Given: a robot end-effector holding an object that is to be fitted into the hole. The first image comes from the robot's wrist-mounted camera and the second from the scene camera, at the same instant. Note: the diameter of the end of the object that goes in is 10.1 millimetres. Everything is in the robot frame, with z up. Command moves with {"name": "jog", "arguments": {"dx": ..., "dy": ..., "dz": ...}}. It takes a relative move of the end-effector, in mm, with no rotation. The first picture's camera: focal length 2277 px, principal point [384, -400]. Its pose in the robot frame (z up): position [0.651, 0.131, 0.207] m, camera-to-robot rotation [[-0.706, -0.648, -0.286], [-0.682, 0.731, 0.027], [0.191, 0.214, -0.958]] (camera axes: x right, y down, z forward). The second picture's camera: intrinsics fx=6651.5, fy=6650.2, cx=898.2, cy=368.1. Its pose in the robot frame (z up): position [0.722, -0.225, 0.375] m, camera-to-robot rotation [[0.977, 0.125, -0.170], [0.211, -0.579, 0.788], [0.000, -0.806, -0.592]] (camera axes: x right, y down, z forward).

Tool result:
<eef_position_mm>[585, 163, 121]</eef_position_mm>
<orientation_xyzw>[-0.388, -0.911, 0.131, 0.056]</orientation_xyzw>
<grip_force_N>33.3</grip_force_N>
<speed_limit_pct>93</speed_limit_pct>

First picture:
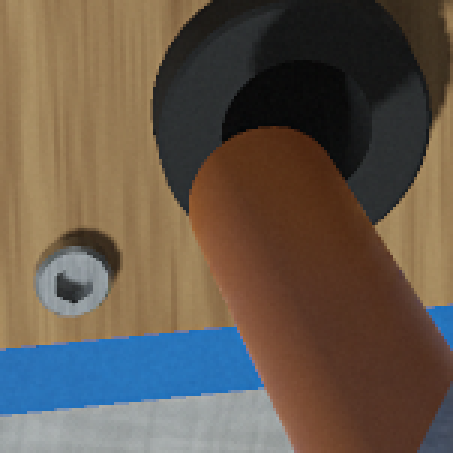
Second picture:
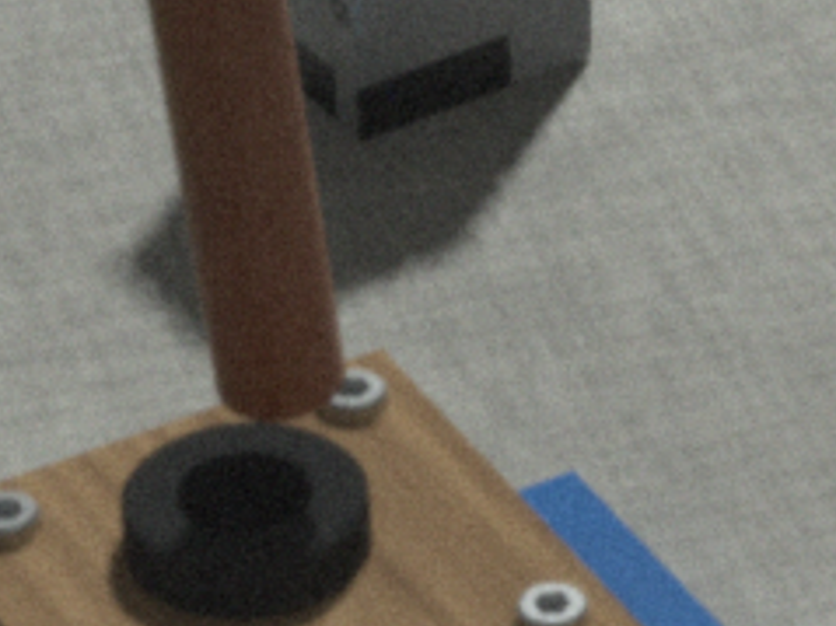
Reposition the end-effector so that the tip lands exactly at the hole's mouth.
{"name": "jog", "arguments": {"dx": -3, "dy": -3, "dz": -9}}
